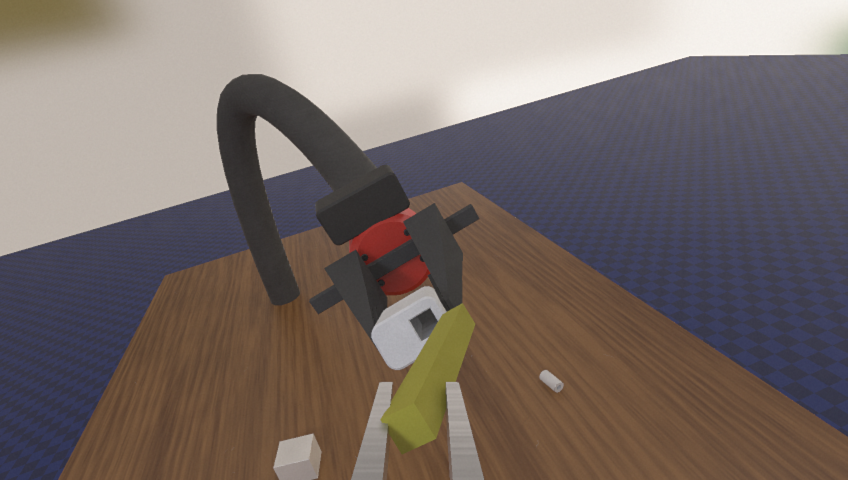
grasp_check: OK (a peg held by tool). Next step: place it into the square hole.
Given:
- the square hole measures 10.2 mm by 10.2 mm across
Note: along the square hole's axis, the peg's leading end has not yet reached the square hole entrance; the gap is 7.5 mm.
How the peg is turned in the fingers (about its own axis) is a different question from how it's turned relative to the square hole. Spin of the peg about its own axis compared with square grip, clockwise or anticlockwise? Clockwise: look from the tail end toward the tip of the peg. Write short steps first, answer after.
Across its tip, its midline runs from (452, 308) to (465, 329)
Square in the fingers, that would run from (458, 307) to (458, 330)
So it's rolled about 32° anticlockwise
=> Anticlockwise
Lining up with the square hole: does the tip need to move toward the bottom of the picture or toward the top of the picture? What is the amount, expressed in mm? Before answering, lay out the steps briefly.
Tip at (458, 319), square hole at (425, 324)
Gap along the axis ≈ 7.5 mm
Pushed straight in, it lands at (457, 315)
Its miss has a component of 8.8 px toward the top of the picture
Scale that way ≈ 2.38 px/mm
Offset = 8.8 / 2.38 = 3.7 mm
=> 3.7 mm down
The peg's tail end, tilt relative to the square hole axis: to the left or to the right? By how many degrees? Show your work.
Tip at (458, 319)
50 mm back along its center line: (434, 372)
If it were straight, that would be at (471, 348)
The difference has a component of 37.2 px to the left
At about 3.37 px/mm, that's 37.2 / 3.37 = 11.0 mm
Its tail end leans asin(11.0 / 50) = 13° that way, so its tip points to the right
=> 13 degrees left
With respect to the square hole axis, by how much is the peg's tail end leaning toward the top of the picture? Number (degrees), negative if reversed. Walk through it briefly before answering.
Tip at (458, 319)
50 mm back along its center line: (434, 372)
If it were straight, that would be at (471, 348)
The difference has a component of 25.6 px toward the bottom of the picture
At about 3.37 px/mm, that's 25.6 / 3.37 = 7.6 mm
Its tail end leans asin(7.6 / 50) = 9° that way, so its tip points toward the top of the picture
=> -9
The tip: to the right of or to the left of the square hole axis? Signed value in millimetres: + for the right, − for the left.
13.2
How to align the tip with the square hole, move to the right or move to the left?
Left
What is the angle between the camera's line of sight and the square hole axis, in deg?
10
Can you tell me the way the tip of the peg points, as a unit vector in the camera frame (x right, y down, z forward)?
[0.22, -0.15, 0.96]
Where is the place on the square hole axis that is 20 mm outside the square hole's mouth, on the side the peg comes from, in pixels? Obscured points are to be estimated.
(426, 334)
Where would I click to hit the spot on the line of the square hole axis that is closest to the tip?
(426, 328)
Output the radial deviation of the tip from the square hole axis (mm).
13.7
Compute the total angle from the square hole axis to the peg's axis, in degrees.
16
